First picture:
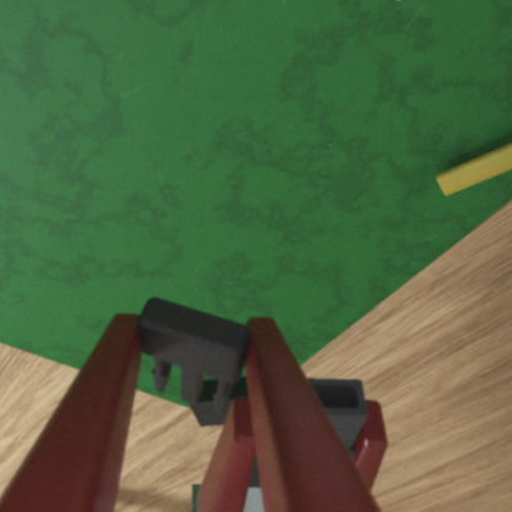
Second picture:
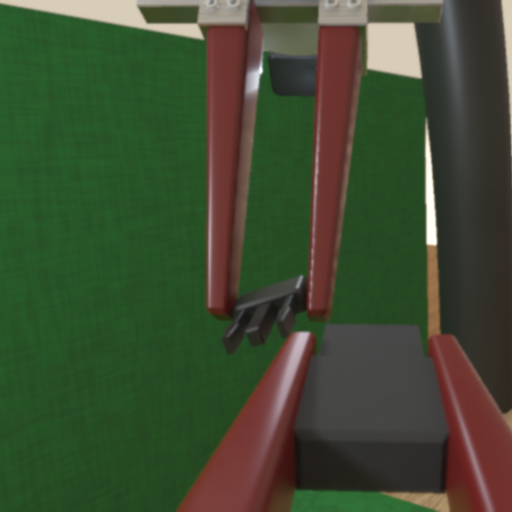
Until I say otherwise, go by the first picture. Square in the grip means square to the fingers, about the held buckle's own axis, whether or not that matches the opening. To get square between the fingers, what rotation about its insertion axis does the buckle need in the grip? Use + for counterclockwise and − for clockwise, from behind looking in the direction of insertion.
19°
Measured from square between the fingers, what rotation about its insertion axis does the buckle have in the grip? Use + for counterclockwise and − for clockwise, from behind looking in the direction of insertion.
-19°
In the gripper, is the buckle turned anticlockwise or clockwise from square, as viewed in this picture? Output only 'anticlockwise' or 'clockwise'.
clockwise
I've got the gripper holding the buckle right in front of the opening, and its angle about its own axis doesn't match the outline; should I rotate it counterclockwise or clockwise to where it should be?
Rotate it 19° counterclockwise.
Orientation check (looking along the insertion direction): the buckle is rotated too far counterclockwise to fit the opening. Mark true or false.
False
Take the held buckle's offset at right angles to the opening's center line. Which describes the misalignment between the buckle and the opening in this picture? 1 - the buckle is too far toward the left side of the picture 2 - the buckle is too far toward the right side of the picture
1
